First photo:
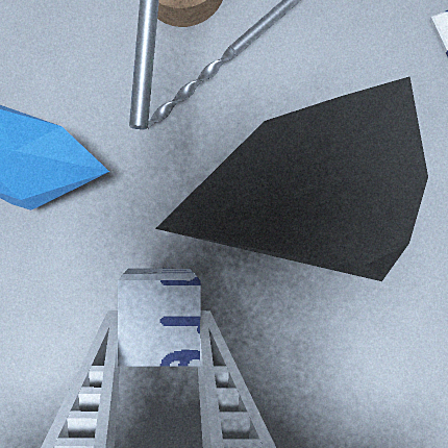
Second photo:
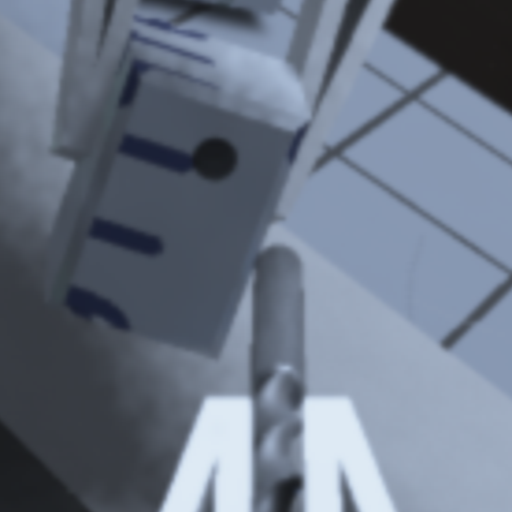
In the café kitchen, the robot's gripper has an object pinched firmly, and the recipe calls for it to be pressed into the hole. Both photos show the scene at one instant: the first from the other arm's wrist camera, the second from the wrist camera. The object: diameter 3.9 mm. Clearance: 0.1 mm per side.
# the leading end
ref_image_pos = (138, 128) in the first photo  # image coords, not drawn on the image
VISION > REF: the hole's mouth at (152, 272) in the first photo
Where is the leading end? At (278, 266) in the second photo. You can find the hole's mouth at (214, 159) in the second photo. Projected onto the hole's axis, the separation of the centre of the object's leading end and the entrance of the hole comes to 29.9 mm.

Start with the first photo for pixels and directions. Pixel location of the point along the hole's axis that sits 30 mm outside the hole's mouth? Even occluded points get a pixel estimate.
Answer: (153, 129)
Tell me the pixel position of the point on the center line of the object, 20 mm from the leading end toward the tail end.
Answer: (146, 28)
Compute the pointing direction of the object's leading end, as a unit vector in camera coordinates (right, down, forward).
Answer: [-0.09, 0.99, 0.11]
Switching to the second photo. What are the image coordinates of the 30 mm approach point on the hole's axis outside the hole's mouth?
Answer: (234, 276)
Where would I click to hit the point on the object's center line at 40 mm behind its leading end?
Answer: (277, 452)
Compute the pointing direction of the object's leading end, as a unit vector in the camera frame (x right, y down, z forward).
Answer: [0.04, -0.32, 0.95]
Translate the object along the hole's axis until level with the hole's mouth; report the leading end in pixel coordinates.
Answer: (253, 151)
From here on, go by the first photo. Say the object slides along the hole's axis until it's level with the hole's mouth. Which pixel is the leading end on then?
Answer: (138, 273)
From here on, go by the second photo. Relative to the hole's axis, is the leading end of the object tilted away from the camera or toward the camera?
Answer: Away
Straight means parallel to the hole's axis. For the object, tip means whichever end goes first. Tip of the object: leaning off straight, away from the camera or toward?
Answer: Away
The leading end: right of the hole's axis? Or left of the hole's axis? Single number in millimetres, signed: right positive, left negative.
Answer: 3.6
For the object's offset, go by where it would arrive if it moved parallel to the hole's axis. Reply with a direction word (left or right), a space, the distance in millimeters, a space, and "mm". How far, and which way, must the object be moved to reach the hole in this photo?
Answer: left 3.6 mm
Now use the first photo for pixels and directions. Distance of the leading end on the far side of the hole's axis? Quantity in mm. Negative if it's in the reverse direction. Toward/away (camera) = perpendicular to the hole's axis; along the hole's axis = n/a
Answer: -1.8
